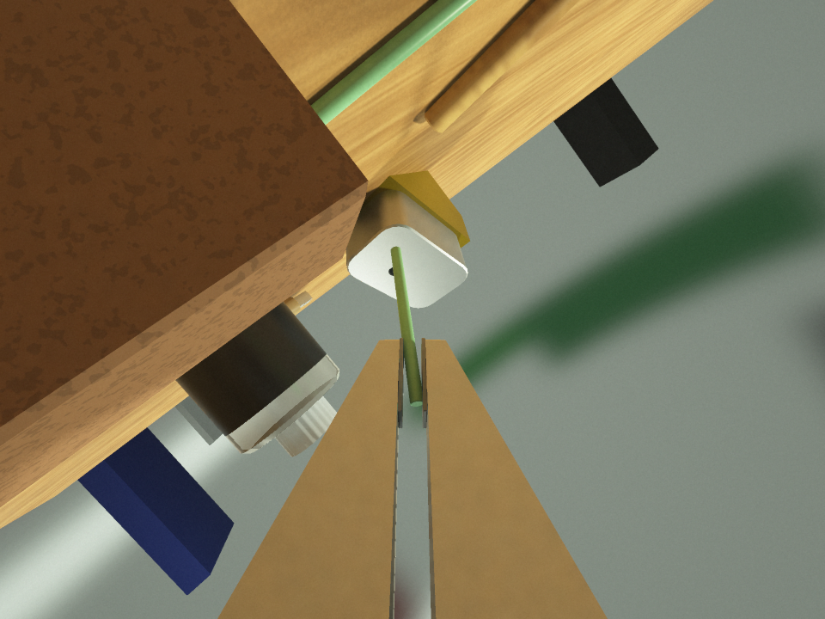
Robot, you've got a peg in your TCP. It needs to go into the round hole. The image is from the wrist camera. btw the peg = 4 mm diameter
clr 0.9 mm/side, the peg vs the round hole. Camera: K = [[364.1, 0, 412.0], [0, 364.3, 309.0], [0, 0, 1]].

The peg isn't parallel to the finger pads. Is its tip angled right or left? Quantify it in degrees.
left, 7 degrees
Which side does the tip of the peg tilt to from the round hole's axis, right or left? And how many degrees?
right, 1 degree
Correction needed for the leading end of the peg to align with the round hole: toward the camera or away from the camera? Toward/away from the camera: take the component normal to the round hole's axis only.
away
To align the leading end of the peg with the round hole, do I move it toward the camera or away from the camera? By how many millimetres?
away, 21.9 mm
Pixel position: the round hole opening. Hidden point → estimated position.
(394, 271)
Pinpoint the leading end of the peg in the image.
(395, 249)
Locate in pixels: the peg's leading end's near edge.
(395, 246)
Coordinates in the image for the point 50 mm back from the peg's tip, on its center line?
(411, 364)
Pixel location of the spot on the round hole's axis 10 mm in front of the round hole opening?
(397, 288)
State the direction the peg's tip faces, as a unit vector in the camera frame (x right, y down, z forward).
[-0.12, -0.79, 0.60]
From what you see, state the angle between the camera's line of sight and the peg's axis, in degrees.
43 degrees
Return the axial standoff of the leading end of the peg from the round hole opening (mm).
9.6 mm
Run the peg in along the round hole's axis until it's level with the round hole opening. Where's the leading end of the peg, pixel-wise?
(393, 233)
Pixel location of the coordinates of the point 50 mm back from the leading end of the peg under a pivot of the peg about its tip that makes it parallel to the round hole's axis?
(413, 364)
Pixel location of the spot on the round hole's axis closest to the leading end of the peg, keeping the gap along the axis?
(397, 287)
